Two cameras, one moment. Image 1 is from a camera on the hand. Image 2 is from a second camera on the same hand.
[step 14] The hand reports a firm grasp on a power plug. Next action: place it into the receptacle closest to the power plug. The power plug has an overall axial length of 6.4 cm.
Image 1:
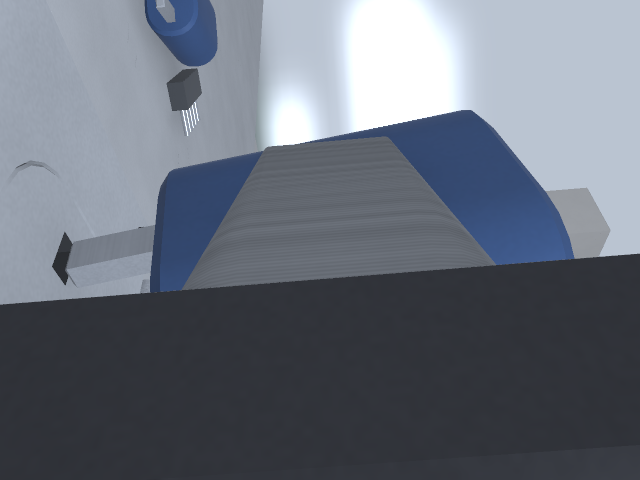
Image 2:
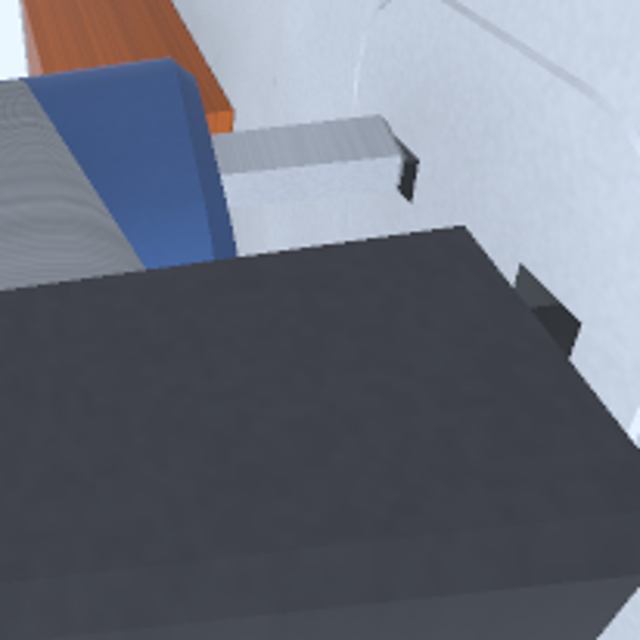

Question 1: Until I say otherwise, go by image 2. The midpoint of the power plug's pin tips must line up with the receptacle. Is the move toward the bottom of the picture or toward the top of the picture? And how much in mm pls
down, 0.1 mm
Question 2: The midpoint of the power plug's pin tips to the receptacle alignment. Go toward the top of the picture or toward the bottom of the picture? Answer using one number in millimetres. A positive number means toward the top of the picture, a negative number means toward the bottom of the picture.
-0.1
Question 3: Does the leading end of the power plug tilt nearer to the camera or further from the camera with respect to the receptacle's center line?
nearer
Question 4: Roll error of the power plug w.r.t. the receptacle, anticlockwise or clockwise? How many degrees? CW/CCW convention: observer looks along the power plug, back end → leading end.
clockwise, 7°
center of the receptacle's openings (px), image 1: (43, 319)
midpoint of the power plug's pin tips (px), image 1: (58, 319)
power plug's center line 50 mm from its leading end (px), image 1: (410, 244)
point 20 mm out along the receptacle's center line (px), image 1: (187, 308)
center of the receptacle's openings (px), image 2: (459, 230)
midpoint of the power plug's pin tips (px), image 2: (434, 232)
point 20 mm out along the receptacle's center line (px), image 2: (209, 265)
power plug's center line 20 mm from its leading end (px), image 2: (178, 255)
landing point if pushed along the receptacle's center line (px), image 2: (460, 228)
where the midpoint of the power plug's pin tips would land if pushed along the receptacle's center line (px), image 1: (44, 320)
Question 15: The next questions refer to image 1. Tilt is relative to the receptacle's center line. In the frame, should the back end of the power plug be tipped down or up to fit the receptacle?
down
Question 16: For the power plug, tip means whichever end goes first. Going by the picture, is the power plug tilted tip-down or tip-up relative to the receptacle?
tip-down
